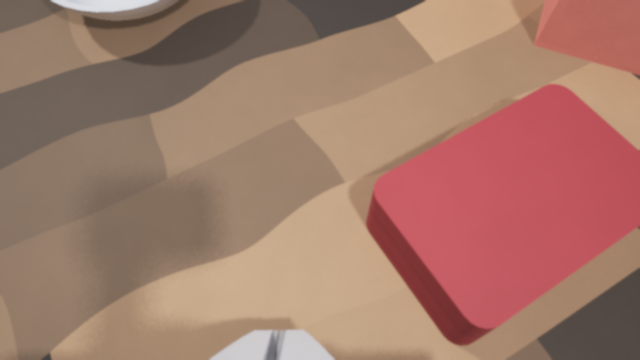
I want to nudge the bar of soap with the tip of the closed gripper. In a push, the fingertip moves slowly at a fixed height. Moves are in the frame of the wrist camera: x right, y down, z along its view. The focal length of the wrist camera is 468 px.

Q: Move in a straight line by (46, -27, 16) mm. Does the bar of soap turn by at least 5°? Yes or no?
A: No
